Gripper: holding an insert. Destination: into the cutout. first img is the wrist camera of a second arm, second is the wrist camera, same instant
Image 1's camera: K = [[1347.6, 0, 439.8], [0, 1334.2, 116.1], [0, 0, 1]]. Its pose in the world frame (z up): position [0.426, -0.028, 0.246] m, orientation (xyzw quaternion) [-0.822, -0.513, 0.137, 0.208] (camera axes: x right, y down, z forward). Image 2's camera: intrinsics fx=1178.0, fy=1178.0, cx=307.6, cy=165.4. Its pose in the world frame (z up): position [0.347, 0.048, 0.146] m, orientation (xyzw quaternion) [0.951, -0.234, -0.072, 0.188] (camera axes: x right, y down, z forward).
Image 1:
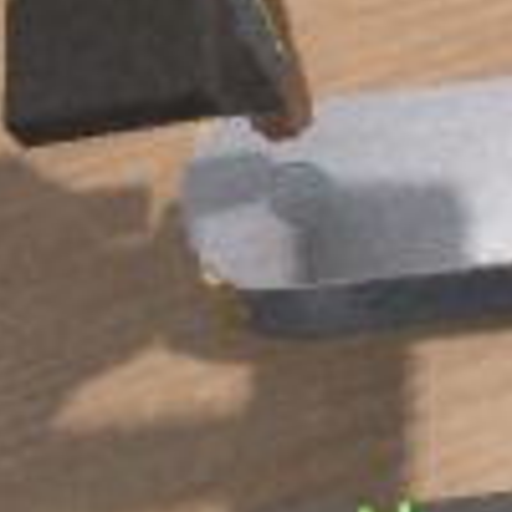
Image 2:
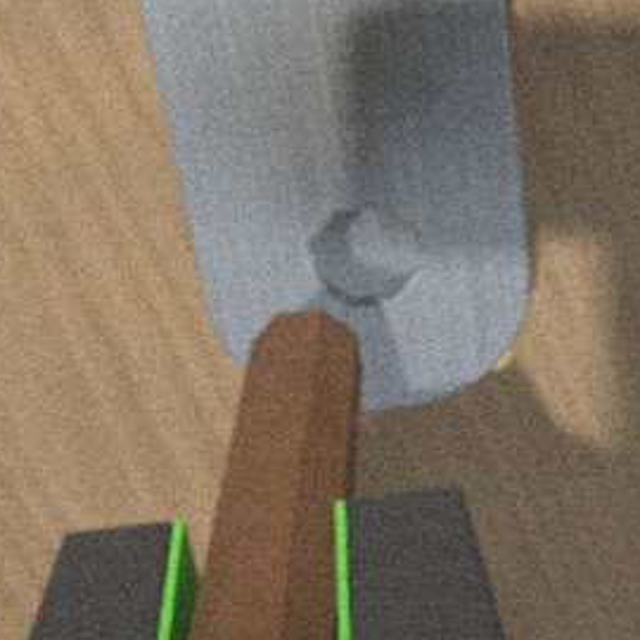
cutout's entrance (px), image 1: (297, 192)
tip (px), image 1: (282, 113)
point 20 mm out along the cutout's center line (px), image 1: (284, 141)
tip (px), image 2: (307, 354)
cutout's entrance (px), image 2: (365, 257)
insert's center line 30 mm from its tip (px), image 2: (276, 582)
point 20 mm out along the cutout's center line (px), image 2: (364, 351)
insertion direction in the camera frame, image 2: [0.05, -0.39, 0.92]
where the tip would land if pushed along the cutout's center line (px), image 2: (315, 265)
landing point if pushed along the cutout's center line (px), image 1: (294, 164)

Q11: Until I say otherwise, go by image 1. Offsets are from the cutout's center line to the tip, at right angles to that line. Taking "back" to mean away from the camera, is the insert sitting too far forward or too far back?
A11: too far back

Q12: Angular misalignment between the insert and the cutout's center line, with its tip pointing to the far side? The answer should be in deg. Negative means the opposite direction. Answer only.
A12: -3

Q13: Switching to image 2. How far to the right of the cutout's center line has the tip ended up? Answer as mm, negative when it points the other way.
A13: -5.7

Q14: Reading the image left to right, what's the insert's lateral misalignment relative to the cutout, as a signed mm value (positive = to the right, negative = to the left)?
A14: -5.7 mm
